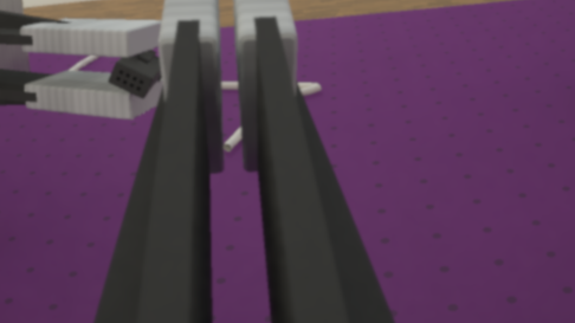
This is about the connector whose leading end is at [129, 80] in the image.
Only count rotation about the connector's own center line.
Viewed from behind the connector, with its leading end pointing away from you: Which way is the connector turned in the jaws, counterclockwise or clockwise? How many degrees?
26° counterclockwise
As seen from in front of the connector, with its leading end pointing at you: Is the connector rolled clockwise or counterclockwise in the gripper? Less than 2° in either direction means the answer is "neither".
Clockwise
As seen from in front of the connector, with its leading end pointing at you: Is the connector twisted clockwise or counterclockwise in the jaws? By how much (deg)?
26° clockwise
